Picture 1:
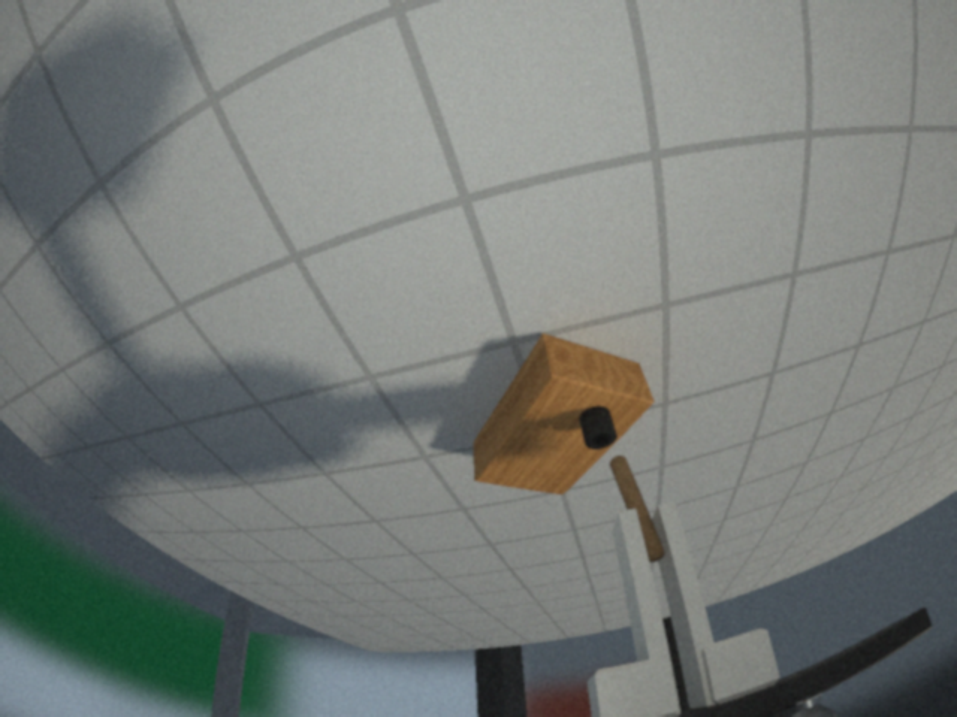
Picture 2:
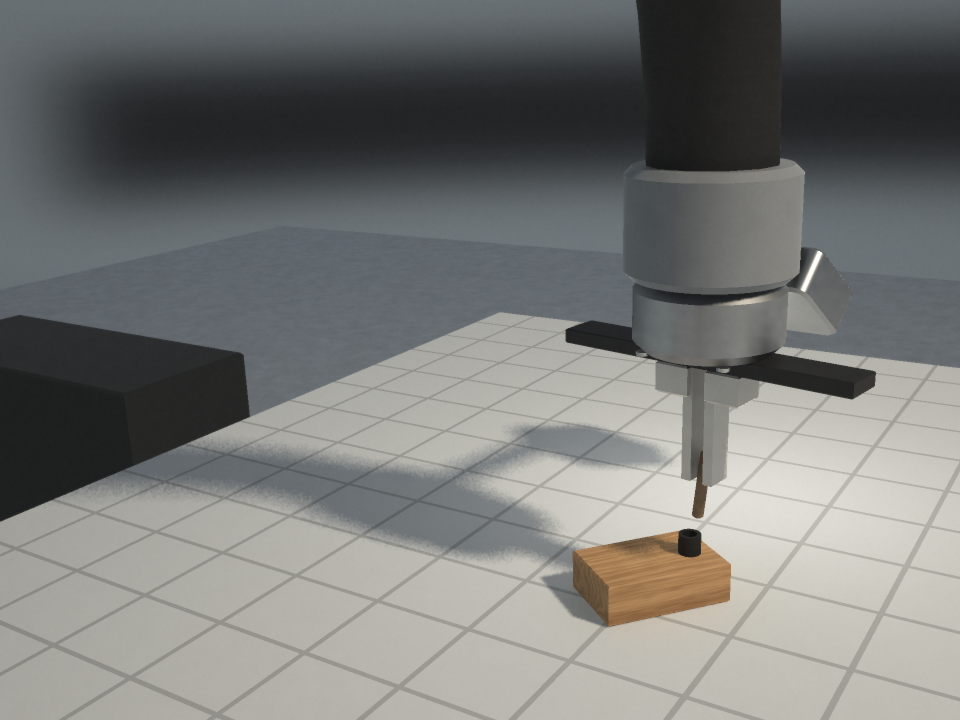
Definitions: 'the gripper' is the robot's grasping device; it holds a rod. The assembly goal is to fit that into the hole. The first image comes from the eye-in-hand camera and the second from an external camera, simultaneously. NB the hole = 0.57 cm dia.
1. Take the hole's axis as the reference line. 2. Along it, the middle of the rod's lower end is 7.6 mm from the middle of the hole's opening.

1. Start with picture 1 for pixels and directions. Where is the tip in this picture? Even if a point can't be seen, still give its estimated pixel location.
[616, 459]
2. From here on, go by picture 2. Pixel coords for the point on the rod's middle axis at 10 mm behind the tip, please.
[700, 494]
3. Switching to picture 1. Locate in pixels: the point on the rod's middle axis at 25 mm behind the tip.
[651, 545]
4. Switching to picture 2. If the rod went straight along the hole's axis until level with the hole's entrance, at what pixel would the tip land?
[697, 534]
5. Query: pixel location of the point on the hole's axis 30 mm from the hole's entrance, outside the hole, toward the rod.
[691, 463]
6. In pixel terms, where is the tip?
[697, 516]
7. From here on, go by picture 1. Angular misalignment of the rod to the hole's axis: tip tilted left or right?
Left
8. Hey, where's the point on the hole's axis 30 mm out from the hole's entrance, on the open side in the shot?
[625, 542]
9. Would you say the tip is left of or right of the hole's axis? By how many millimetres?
Right, 3 mm
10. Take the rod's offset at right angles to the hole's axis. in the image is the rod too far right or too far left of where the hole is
too far right
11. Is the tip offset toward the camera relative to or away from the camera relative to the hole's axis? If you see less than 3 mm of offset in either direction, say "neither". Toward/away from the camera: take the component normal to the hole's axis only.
neither
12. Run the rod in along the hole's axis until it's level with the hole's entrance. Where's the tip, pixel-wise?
[610, 435]
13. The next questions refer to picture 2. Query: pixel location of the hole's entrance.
[689, 533]
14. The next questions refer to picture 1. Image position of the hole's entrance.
[600, 439]
